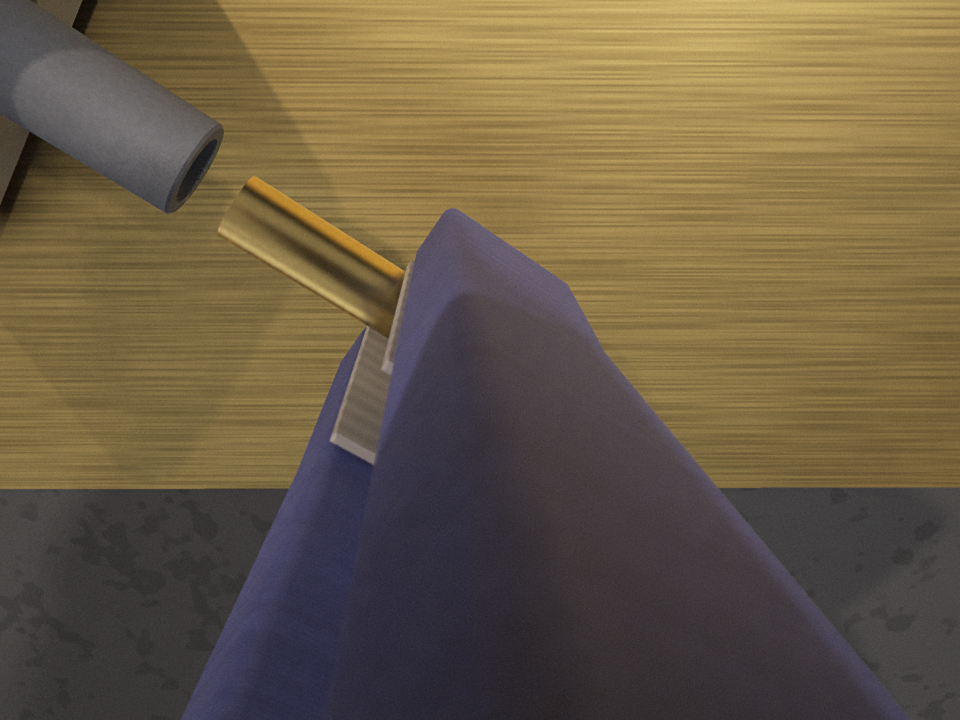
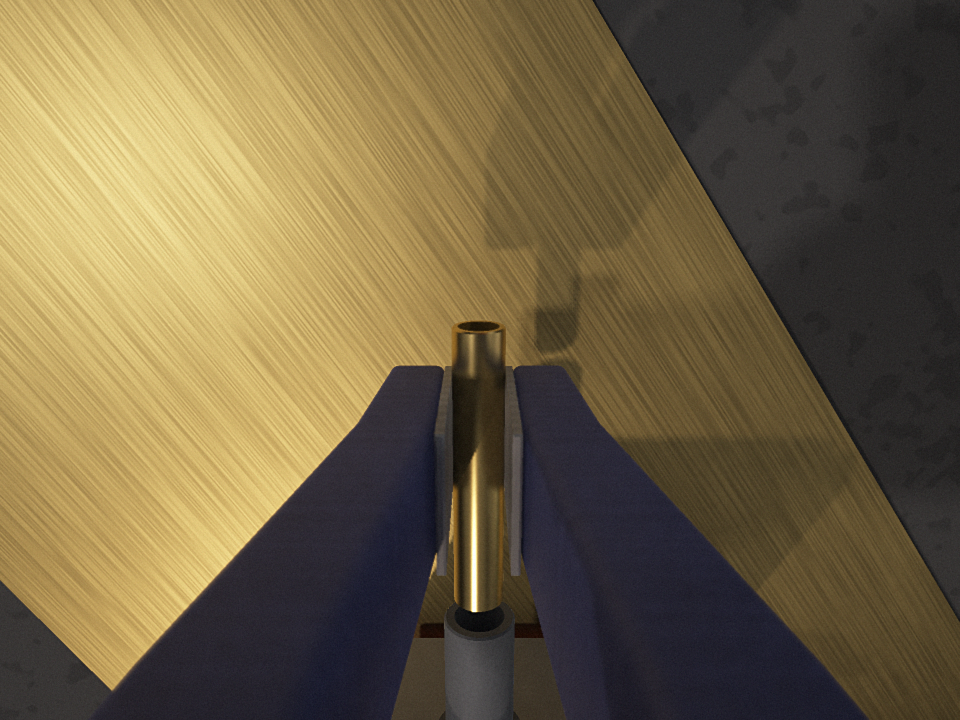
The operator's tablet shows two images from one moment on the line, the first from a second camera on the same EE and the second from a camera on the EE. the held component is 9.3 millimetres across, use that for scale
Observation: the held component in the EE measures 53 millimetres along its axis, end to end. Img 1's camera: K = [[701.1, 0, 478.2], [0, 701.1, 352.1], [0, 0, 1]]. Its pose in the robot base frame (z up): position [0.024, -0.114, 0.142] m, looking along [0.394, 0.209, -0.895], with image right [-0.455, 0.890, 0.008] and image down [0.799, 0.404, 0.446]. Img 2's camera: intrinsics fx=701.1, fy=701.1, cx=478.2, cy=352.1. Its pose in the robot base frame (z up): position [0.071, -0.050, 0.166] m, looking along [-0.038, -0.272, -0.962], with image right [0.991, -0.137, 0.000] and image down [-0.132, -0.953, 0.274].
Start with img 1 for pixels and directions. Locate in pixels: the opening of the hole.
(197, 170)

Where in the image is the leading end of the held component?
(236, 205)

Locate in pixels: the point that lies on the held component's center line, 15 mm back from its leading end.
(335, 267)

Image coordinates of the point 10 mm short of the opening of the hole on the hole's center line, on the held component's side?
(264, 212)

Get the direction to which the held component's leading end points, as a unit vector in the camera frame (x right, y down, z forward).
[-0.82, -0.51, -0.26]

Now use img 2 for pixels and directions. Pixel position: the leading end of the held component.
(478, 596)

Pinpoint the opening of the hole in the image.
(479, 615)

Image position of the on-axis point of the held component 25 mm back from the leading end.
(478, 476)

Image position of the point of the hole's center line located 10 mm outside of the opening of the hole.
(479, 571)

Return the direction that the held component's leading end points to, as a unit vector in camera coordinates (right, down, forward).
[0.00, 0.96, 0.27]

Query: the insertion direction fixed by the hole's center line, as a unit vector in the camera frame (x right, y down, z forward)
[0.00, 0.96, 0.27]

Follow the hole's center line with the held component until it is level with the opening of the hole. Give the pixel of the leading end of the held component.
(478, 627)

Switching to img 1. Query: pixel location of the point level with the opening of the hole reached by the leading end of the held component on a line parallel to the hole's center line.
(188, 175)

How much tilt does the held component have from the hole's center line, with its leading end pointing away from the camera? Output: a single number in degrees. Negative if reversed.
0.0

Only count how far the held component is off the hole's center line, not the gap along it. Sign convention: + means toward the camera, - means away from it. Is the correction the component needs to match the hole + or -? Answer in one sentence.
The correction is -.

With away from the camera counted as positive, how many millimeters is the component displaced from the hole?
-3.3 mm

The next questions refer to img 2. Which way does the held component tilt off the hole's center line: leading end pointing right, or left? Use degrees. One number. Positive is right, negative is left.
0.0
